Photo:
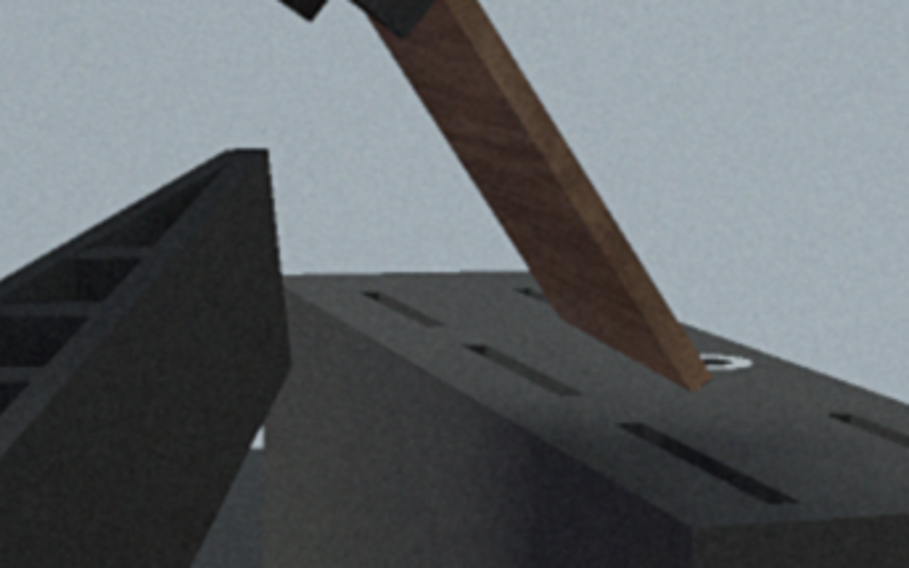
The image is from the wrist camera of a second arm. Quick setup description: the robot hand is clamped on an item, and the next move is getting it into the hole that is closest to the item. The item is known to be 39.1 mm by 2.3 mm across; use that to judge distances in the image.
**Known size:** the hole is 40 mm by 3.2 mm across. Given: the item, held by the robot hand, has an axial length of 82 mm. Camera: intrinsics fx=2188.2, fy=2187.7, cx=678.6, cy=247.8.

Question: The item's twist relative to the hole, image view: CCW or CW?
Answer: CW
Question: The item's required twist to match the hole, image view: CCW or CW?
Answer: CCW
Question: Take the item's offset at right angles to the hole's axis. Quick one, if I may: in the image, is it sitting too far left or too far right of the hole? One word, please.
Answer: left
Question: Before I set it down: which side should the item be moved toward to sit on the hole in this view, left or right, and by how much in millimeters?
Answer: Right, 6.6 millimeters
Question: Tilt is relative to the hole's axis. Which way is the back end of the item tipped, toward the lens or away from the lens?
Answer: Toward the lens
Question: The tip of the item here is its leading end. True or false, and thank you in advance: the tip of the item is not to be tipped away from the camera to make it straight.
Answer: True
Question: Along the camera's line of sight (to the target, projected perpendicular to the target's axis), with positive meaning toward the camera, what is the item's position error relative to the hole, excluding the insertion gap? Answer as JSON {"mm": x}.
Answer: {"mm": 4.9}
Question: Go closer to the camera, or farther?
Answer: Farther.
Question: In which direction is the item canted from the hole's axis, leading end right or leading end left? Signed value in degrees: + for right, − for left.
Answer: +32
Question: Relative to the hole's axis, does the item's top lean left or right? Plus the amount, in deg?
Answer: Left, 32 degrees
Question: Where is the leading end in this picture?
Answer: (631, 347)
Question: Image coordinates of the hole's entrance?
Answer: (699, 459)
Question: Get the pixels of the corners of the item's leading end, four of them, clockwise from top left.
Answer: (561, 320), (579, 307), (714, 378), (692, 394)
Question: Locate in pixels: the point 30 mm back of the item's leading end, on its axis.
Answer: (457, 73)
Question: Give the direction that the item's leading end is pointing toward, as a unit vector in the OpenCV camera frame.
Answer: [0.50, 0.82, 0.29]
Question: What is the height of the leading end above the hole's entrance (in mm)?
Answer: 11.3 mm
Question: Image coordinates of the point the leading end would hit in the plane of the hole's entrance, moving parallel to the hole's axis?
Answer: (628, 468)
